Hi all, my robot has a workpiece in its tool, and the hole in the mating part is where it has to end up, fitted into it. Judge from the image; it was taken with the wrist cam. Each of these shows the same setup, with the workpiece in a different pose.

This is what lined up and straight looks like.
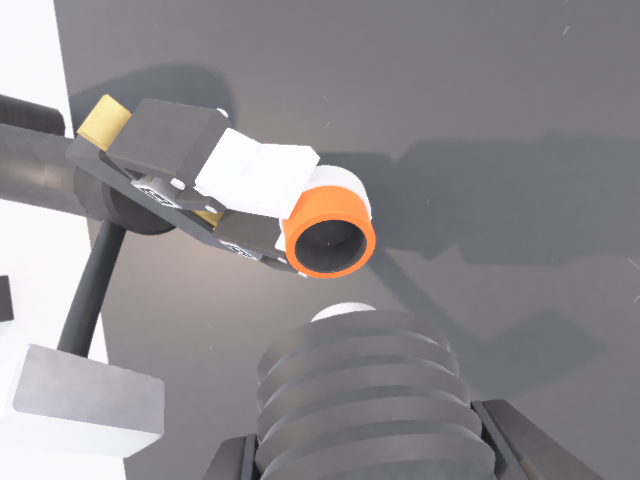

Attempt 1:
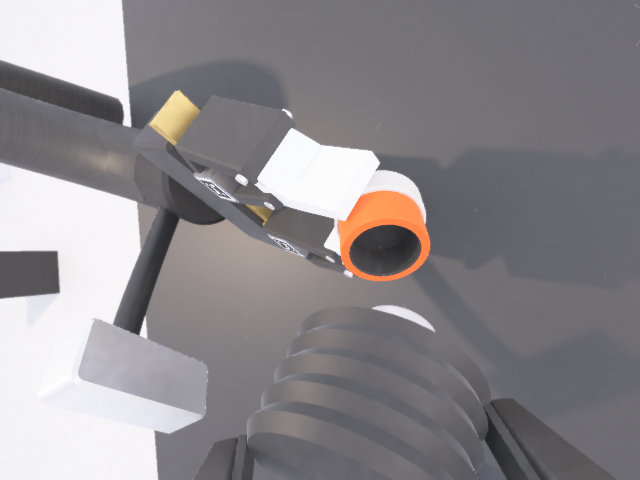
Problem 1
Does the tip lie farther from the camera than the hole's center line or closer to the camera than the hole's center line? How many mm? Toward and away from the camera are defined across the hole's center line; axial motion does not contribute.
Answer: Closer, 3.3 mm

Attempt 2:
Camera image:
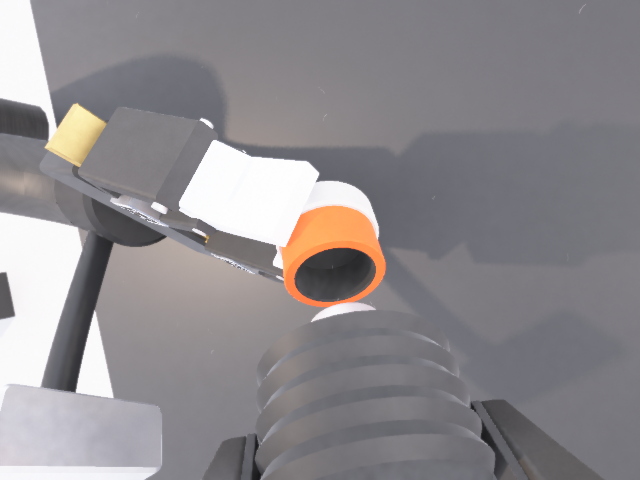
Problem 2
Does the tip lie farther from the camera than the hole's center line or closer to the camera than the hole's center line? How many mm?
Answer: Farther, 3.2 mm
